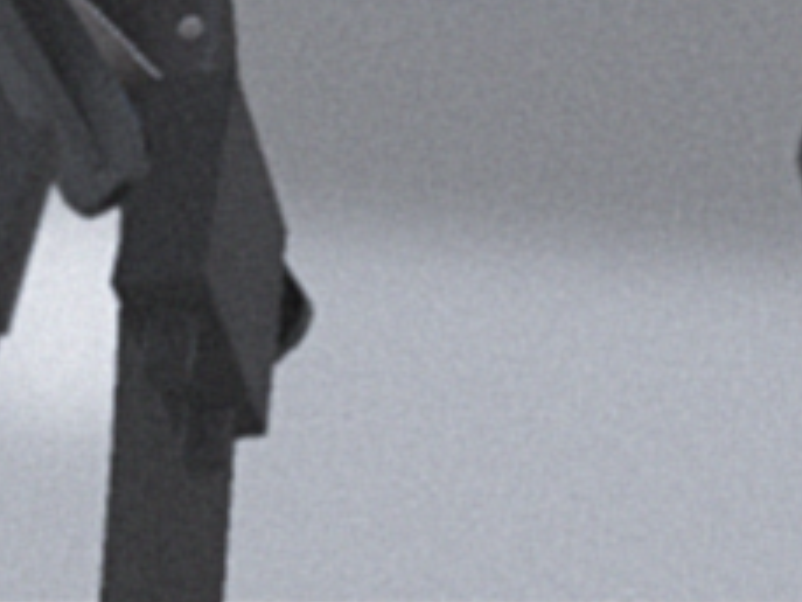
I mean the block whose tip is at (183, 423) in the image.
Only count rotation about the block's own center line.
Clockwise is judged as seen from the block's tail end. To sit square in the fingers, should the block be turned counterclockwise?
No

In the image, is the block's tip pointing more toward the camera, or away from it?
Toward
